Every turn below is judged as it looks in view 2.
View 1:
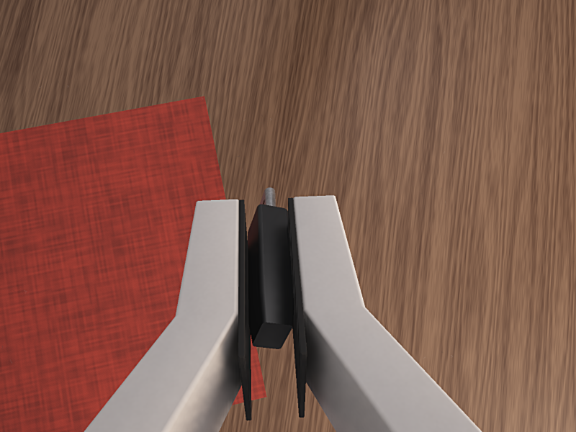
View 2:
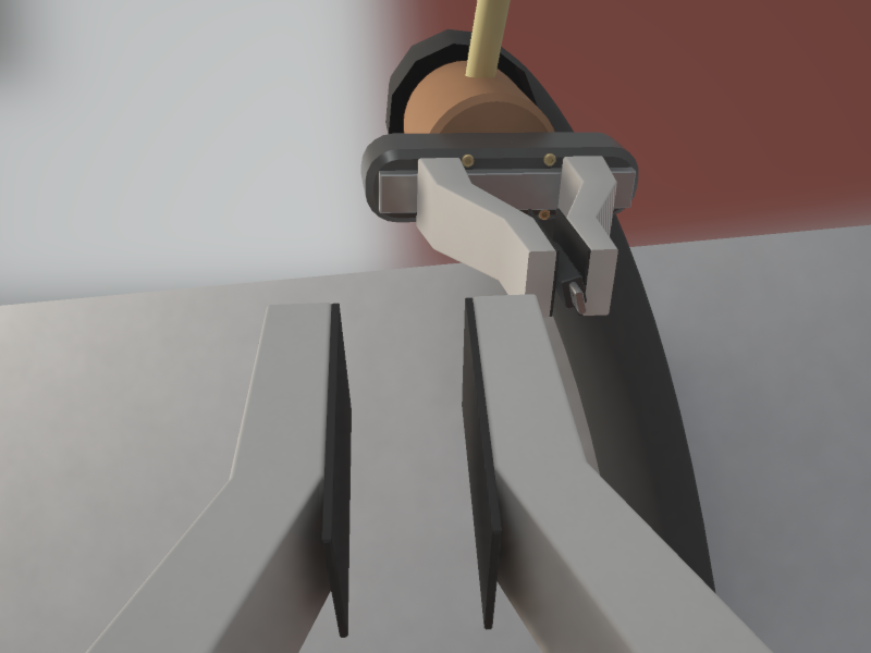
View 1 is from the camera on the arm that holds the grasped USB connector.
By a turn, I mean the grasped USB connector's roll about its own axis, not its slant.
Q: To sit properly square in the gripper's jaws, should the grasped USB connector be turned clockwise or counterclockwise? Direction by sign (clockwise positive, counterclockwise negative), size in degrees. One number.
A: +17
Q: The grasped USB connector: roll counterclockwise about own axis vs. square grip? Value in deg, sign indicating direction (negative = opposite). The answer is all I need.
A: +17
